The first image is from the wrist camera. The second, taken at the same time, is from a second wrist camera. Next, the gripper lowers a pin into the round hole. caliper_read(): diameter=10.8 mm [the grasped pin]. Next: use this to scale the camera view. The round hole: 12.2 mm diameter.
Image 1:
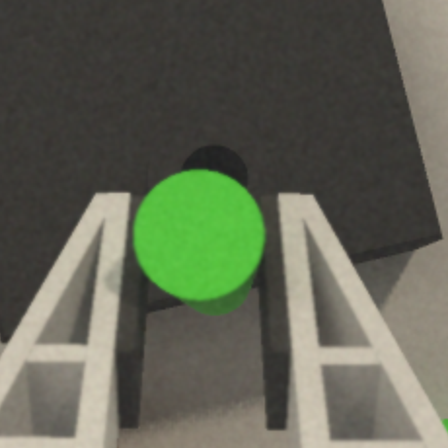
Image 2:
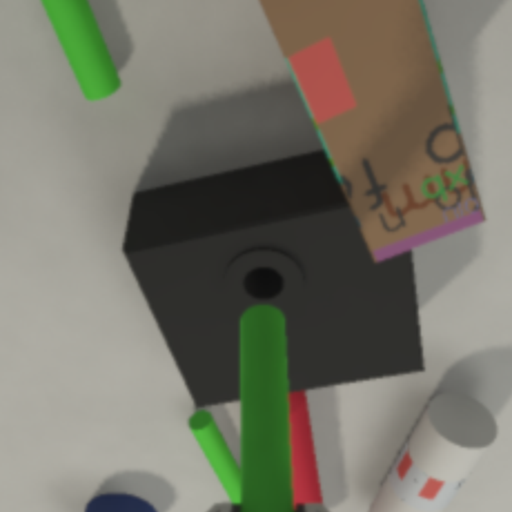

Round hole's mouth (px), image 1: [214, 178]
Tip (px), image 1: [214, 278]
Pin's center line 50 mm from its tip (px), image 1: [206, 256]
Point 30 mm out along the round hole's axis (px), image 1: [215, 154]
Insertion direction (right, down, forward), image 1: [0.02, 0.08, 1.00]
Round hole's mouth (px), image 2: [263, 283]
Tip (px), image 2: [262, 321]
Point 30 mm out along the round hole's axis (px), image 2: [262, 354]
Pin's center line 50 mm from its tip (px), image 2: [266, 487]
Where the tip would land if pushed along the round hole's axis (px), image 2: [264, 226]
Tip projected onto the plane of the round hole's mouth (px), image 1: [212, 288]
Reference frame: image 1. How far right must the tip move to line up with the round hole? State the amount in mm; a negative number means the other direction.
0.3
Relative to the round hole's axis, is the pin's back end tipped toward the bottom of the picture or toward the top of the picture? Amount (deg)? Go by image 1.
0 degrees
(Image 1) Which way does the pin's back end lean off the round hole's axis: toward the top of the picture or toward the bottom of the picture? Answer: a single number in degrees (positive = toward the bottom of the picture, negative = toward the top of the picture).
0
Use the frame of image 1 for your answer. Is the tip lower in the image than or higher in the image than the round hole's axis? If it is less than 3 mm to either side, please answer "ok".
Lower
